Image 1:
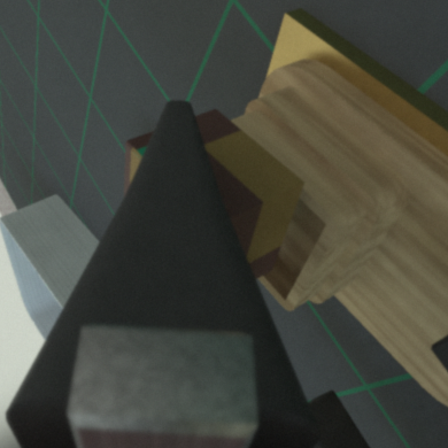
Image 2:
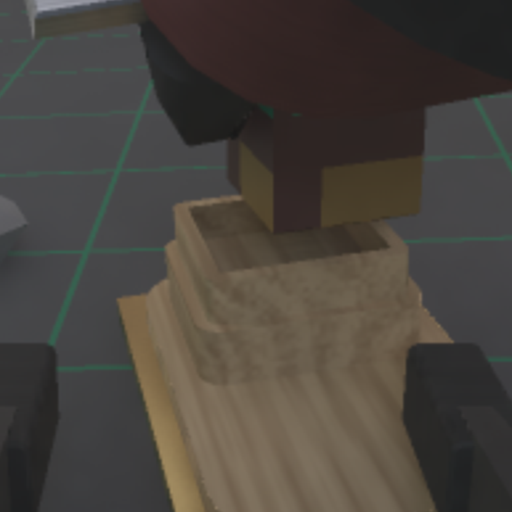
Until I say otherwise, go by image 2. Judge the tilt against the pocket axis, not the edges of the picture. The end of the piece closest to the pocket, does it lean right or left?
It leans left.
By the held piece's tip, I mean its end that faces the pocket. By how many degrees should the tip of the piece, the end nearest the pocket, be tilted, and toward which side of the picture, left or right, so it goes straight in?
2° to the right
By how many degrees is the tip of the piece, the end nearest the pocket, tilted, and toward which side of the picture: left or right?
2° to the left
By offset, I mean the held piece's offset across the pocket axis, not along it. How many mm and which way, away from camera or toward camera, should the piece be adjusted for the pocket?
5.3 mm toward the camera.
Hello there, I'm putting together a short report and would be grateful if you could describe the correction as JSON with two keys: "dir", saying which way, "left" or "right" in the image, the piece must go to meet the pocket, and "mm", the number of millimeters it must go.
{"dir": "left", "mm": 5.8}
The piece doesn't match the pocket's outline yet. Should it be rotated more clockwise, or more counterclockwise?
It should be rotated more clockwise.
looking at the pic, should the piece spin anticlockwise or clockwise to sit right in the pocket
clockwise
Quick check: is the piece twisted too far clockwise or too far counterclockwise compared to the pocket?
counterclockwise
